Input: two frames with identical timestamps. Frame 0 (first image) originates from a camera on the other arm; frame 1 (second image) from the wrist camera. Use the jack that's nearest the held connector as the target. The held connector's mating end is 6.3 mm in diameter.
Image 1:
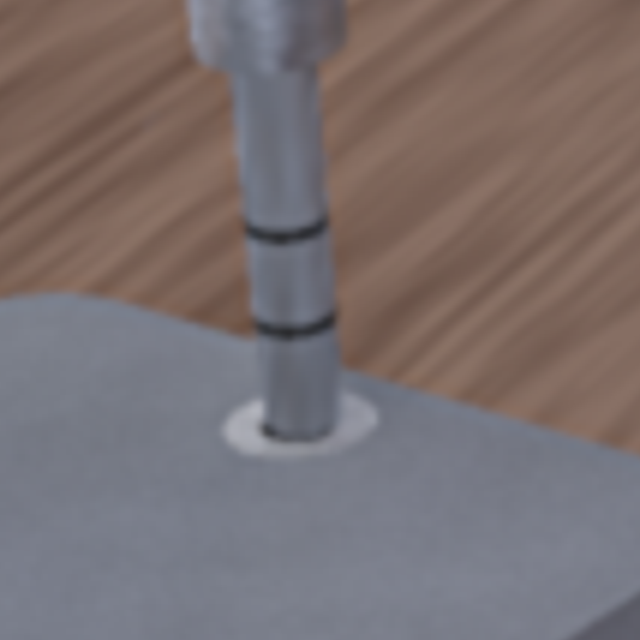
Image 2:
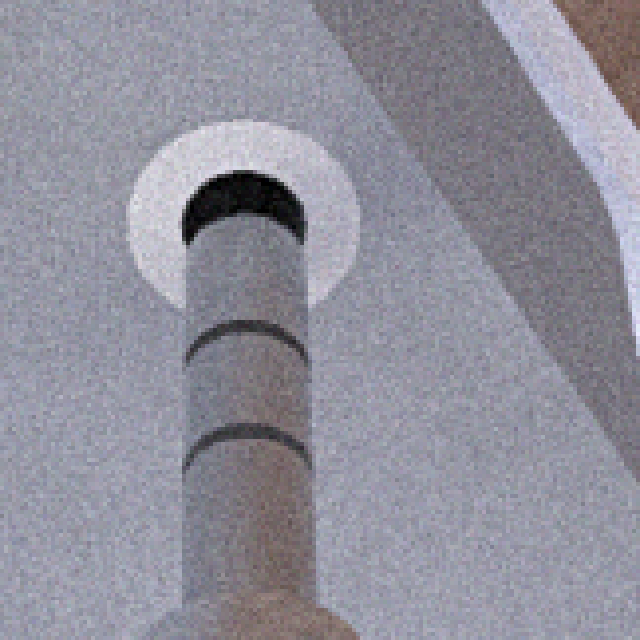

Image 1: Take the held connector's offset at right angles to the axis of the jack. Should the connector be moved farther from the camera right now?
Yes

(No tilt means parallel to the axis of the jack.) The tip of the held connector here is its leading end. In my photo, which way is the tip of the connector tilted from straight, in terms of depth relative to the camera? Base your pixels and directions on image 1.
Away from the camera

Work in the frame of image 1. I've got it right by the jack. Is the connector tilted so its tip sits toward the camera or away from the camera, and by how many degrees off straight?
Tip away from the camera, 3.2°
